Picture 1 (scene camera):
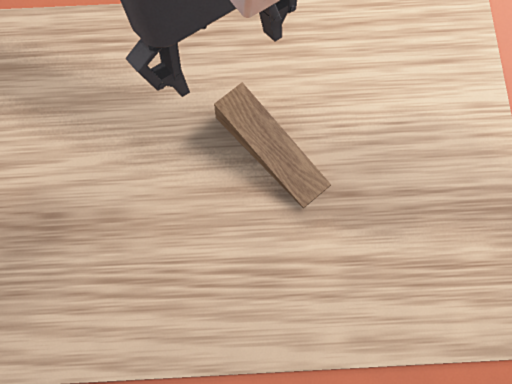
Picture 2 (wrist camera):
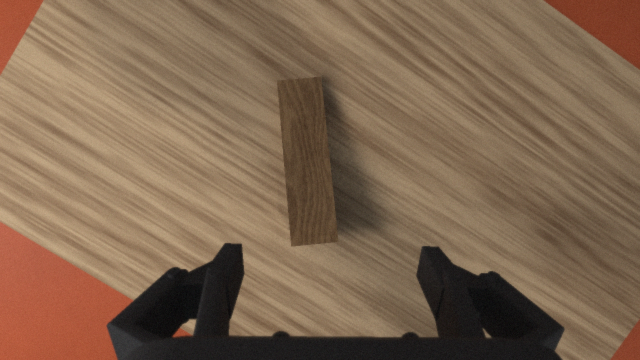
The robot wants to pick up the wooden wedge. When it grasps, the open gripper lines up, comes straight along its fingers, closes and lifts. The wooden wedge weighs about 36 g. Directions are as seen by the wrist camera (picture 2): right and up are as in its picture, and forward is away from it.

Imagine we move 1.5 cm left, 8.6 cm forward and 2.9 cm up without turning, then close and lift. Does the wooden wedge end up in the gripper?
Yes

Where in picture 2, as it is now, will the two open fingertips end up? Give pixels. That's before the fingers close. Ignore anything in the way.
(251, 189) and (361, 191)

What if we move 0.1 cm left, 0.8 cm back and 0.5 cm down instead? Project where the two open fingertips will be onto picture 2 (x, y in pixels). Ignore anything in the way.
(236, 274) and (421, 277)

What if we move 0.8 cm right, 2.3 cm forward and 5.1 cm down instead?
(268, 348) and (420, 349)

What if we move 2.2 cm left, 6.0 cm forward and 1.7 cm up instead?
(230, 209) and (355, 211)

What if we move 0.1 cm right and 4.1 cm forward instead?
(262, 242) and (399, 244)

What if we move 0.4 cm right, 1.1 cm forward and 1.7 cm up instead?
(257, 218) and (421, 221)

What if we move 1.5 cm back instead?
(234, 268) and (429, 270)

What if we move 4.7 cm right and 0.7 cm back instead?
(350, 263) and (532, 265)
